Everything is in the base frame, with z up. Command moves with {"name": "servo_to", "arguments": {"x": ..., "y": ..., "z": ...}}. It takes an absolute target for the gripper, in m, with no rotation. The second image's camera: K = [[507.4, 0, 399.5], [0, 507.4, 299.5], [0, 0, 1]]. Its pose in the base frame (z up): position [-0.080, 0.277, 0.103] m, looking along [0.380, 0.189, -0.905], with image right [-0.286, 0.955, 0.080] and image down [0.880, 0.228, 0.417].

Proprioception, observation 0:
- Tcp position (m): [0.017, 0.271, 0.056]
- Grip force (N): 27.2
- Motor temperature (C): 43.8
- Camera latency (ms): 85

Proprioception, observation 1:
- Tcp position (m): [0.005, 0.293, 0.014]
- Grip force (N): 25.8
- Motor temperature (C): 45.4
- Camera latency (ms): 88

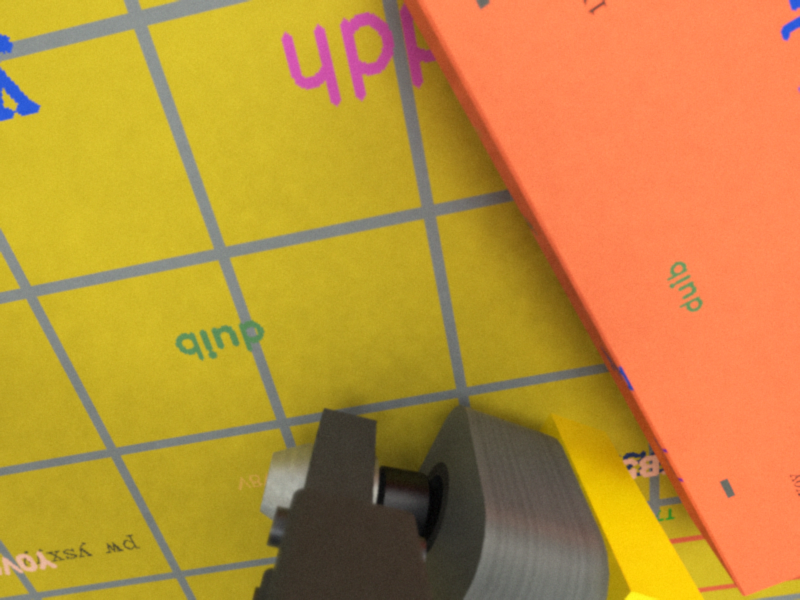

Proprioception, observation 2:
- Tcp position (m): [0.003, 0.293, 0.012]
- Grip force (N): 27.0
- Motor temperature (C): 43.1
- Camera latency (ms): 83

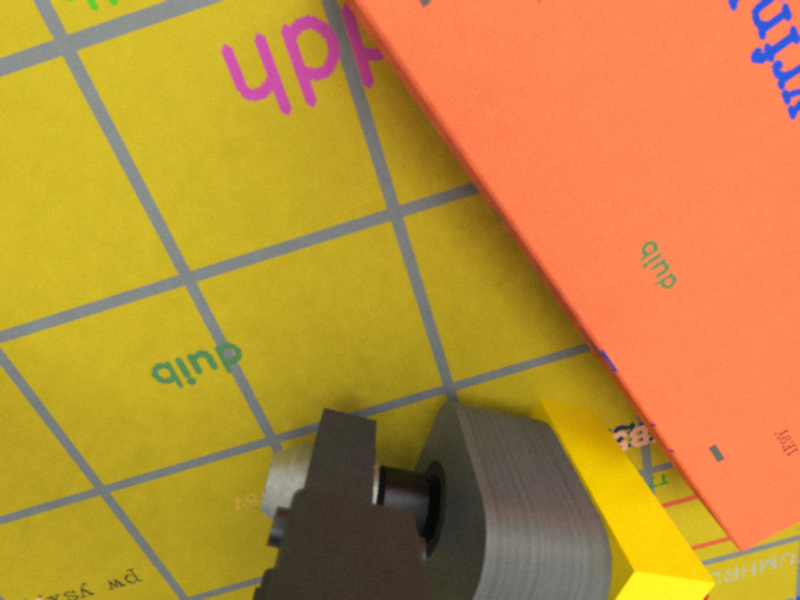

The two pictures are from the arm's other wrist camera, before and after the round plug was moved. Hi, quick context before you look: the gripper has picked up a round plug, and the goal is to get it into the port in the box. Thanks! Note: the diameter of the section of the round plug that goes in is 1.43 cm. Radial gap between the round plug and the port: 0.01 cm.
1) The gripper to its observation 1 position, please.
{"name": "servo_to", "arguments": {"x": 0.005, "y": 0.293, "z": 0.014}}
